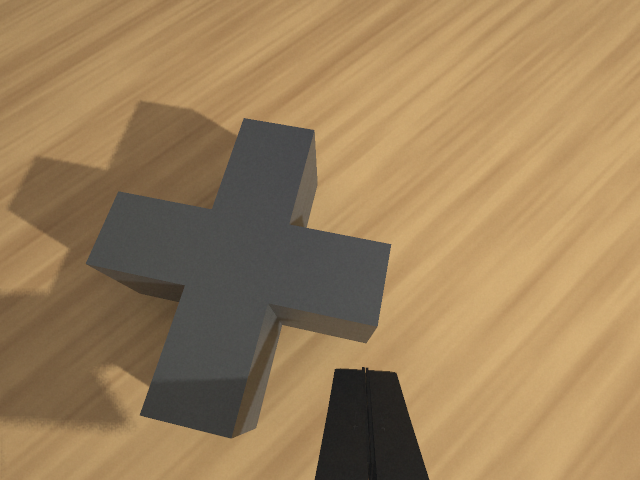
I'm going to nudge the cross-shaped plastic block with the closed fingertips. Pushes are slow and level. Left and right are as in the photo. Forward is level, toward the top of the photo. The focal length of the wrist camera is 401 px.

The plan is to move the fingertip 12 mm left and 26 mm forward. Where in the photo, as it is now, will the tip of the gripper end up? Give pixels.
(314, 282)

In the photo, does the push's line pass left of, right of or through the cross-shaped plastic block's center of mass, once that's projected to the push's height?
Right of it

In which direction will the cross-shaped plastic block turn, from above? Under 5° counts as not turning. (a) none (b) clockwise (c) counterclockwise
c
